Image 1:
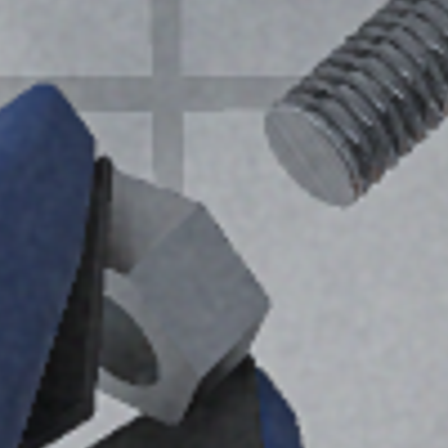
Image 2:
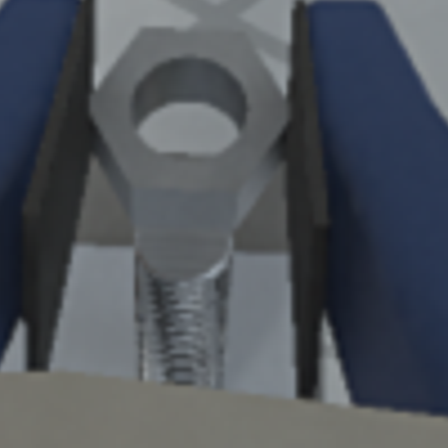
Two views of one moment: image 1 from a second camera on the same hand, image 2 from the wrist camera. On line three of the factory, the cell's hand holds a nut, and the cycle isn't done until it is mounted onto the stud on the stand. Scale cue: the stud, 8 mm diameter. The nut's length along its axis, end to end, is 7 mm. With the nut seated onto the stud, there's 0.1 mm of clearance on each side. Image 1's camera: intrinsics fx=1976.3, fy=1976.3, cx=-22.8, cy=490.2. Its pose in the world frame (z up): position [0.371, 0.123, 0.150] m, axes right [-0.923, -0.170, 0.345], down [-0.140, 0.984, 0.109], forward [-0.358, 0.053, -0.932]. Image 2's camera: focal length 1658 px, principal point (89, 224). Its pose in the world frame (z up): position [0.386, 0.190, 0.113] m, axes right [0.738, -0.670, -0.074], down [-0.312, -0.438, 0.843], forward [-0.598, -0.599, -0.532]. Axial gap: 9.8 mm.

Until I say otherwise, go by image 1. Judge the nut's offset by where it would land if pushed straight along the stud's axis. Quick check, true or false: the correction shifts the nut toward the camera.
True
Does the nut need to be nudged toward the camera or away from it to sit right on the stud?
Toward it
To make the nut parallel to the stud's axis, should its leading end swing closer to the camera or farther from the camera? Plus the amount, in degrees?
8° closer
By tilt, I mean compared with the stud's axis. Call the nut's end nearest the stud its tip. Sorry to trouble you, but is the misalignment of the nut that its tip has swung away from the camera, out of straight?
Yes
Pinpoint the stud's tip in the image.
(308, 159)
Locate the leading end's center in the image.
(179, 261)
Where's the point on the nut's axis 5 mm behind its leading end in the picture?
(125, 314)
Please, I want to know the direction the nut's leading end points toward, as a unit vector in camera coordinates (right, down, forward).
[0.67, -0.67, 0.32]
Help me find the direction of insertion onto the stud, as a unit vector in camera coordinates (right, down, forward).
[0.73, -0.66, 0.19]
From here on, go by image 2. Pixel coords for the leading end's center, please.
(188, 150)
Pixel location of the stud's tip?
(183, 239)
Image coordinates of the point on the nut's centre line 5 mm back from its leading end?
(188, 119)
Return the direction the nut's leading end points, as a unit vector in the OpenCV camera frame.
[0.04, 0.41, 0.91]
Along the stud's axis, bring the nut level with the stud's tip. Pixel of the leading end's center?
(186, 221)
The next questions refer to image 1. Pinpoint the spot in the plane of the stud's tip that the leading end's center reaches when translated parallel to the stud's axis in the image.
(293, 158)
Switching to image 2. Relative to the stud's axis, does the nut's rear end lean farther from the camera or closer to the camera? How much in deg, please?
8° closer
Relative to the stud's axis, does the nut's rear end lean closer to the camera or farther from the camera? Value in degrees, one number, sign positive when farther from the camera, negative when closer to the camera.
-8
